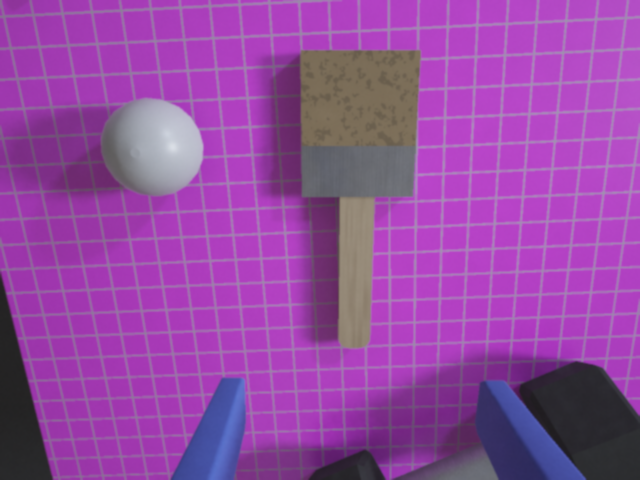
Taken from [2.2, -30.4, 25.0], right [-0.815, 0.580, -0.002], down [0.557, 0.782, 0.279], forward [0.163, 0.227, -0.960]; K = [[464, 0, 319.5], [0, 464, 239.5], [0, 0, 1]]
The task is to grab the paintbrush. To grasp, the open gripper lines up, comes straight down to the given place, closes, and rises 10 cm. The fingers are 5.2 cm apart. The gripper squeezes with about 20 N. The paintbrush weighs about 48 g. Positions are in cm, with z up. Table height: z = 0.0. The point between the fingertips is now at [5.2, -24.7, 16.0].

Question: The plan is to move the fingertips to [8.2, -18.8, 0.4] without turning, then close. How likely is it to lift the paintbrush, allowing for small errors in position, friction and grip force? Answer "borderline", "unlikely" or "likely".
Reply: likely

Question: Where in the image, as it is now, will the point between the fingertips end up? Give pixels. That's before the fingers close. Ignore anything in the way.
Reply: [352, 333]
